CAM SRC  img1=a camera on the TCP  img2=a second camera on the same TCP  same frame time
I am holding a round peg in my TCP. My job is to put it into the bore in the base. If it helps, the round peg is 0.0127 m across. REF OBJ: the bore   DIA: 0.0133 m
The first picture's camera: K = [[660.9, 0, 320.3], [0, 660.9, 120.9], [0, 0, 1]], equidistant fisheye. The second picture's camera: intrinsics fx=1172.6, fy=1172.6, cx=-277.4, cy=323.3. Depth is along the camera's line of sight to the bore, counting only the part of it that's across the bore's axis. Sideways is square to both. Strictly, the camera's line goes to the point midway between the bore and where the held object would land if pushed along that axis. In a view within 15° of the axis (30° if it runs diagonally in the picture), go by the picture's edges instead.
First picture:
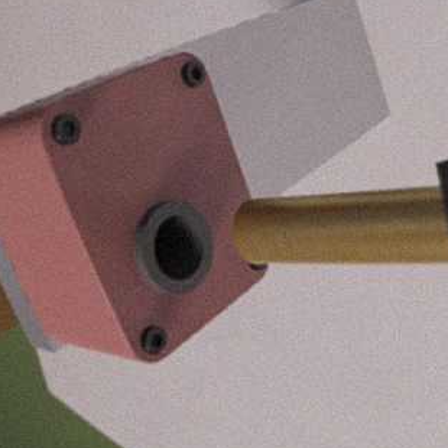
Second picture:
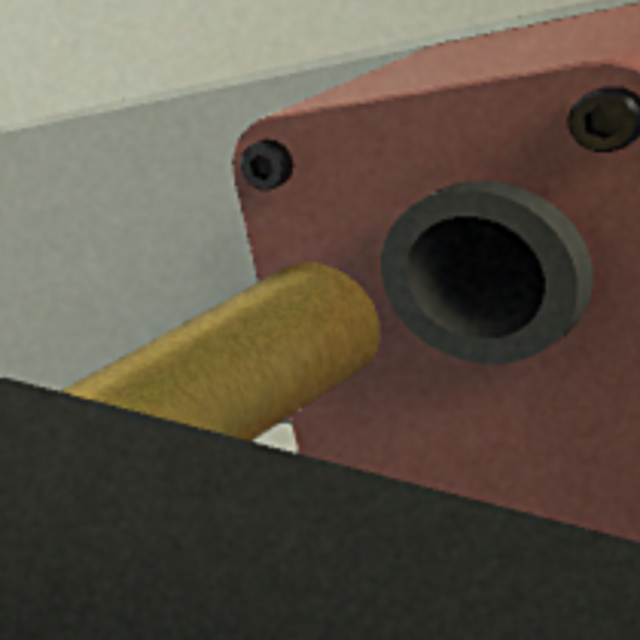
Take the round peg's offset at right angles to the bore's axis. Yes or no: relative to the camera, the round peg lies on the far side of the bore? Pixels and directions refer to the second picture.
Yes
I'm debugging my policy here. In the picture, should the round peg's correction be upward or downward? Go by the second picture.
Downward
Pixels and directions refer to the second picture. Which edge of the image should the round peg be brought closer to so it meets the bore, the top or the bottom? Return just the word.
bottom
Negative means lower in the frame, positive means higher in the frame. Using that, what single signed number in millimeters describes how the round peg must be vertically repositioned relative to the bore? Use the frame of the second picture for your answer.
-4.3 mm
